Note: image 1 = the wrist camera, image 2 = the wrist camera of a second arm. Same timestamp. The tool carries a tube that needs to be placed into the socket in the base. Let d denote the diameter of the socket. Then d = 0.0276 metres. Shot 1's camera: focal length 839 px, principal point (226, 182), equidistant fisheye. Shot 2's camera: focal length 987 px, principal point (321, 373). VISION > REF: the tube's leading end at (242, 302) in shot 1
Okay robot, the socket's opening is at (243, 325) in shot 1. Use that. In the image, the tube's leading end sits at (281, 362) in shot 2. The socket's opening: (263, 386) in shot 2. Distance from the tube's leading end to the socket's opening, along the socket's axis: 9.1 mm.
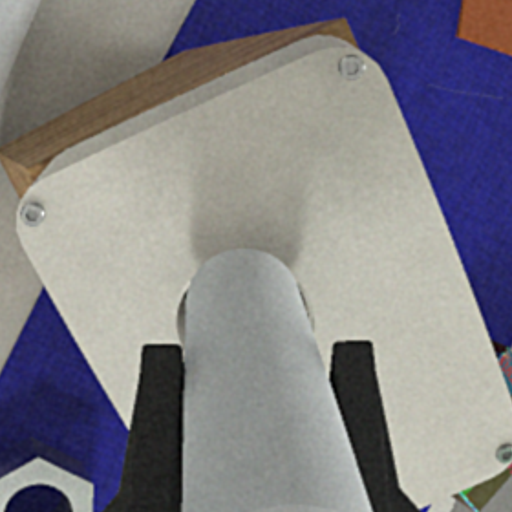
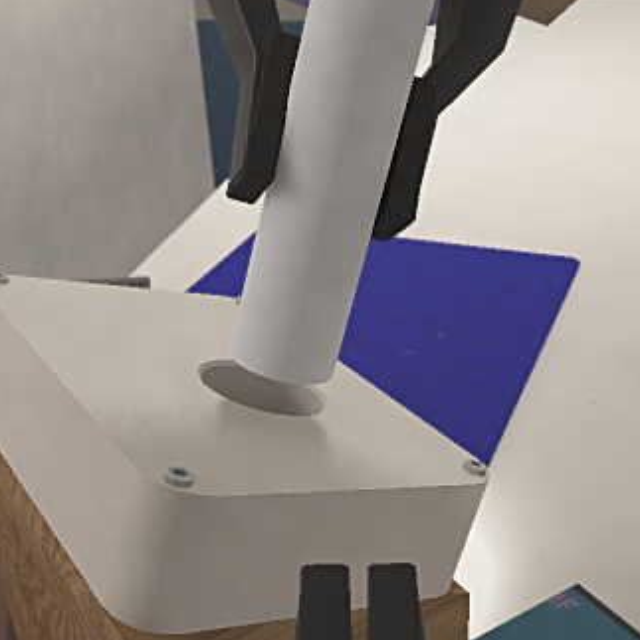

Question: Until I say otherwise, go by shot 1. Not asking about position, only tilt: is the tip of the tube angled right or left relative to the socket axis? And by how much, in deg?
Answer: Left, 2 deg

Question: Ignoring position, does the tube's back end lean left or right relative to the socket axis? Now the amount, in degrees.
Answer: Right, 2 deg

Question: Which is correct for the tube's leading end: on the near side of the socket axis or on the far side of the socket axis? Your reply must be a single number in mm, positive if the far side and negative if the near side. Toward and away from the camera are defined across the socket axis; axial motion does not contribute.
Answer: -9

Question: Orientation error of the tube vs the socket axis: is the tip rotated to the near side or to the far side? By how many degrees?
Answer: Far side, 1 deg
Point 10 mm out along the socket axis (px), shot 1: (244, 346)
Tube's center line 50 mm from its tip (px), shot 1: (263, 435)
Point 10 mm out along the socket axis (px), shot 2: (275, 344)
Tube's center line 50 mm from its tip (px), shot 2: (342, 120)
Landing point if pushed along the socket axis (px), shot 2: (269, 402)
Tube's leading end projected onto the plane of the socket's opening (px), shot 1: (241, 284)

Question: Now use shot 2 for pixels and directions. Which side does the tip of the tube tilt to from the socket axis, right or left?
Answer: Right

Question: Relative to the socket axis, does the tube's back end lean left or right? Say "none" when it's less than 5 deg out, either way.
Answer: none
